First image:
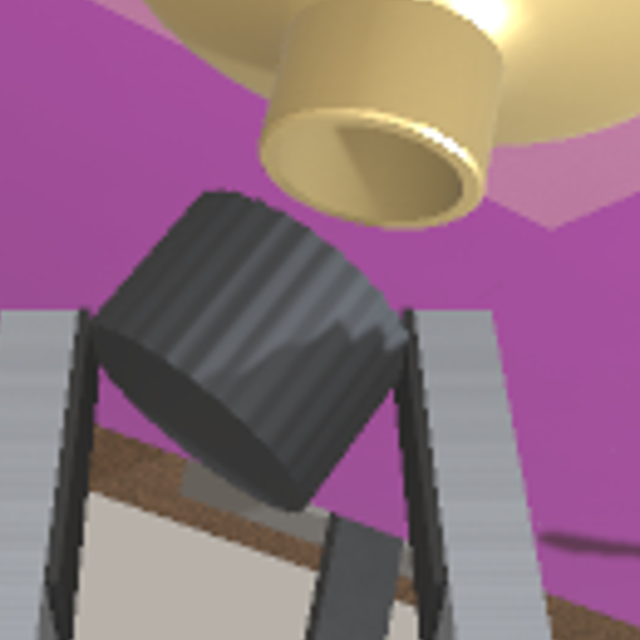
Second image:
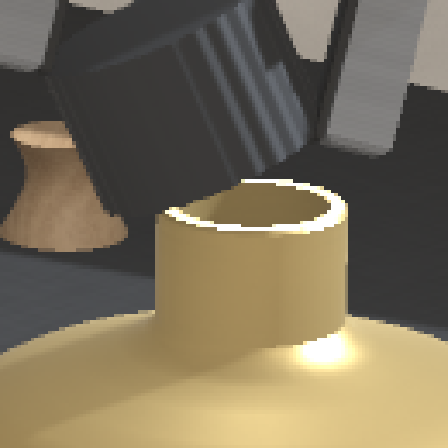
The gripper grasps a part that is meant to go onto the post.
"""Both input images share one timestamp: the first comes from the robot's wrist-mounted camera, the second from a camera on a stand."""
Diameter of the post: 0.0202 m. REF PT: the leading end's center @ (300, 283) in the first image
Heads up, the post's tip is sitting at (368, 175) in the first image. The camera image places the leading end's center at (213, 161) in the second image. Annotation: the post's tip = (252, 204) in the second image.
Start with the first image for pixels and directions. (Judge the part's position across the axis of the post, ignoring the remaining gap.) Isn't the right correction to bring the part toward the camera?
Yes

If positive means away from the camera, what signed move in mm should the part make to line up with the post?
-9.7 mm

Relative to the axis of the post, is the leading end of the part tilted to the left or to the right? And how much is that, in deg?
24° right
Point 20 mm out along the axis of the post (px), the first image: (322, 389)
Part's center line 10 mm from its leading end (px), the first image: (234, 366)
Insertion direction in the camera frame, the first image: [0.23, -0.85, 0.48]
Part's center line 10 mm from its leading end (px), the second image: (175, 75)
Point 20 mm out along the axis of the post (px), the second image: (256, 20)
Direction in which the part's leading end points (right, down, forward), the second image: [0.42, 0.88, 0.22]
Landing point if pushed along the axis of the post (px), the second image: (212, 229)
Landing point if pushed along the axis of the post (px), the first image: (316, 214)
